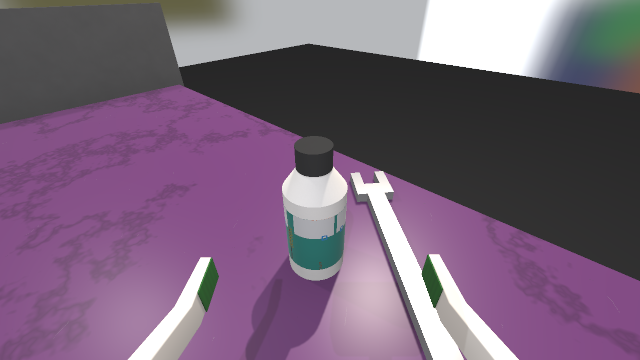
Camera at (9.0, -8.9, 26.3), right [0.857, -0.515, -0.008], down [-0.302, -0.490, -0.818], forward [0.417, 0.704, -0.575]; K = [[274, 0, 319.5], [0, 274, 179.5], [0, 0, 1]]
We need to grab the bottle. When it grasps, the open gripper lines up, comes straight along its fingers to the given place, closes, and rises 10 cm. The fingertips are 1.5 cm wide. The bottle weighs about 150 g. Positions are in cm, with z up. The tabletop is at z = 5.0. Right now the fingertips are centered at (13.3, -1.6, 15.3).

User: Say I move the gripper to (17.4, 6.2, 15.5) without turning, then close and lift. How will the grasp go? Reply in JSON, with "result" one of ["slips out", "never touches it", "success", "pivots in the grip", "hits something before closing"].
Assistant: {"result": "success"}
